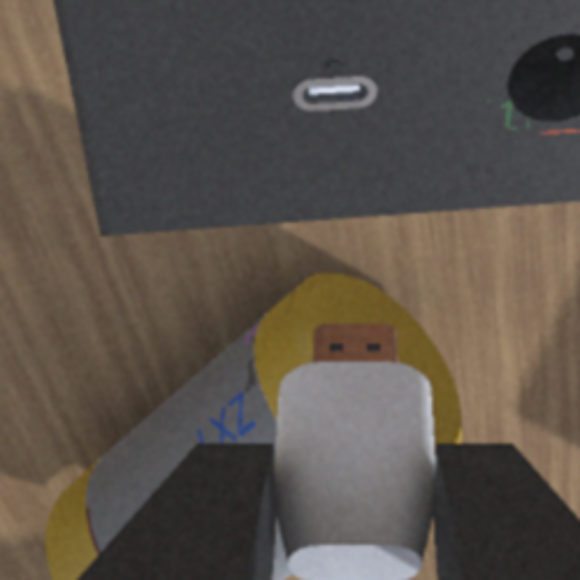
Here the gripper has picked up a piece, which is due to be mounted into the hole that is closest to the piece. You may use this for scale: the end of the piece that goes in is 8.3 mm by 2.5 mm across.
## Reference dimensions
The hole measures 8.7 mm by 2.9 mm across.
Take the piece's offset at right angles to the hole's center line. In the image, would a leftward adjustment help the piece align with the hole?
No
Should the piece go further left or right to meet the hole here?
right
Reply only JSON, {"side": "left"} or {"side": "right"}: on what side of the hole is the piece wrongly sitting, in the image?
{"side": "left"}
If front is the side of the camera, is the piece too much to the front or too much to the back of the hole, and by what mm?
Too much to the front, 4.3 mm.
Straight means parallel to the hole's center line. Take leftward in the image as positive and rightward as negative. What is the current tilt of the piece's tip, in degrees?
-6°
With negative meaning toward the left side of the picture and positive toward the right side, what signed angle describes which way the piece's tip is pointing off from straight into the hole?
+6°
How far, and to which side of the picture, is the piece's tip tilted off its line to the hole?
6° to the right
